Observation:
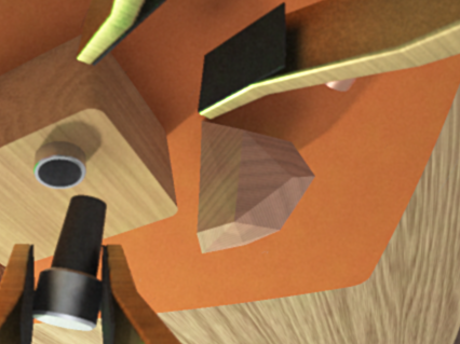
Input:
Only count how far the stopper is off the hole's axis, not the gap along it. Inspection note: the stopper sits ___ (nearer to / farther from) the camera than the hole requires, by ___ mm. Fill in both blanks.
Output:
Farther from, 1.5 mm
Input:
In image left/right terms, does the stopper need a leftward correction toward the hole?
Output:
Yes
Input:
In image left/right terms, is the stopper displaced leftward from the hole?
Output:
No
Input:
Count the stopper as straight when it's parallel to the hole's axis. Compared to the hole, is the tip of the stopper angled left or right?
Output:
Right.
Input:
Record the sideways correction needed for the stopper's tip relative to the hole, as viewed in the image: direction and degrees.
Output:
Left, 12°
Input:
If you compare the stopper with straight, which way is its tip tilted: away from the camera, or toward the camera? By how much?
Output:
Toward the camera, 15 degrees
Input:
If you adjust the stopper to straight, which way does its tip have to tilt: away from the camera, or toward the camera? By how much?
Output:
Away from the camera, 15 degrees
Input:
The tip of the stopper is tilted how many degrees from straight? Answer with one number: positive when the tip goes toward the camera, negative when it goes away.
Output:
+15°
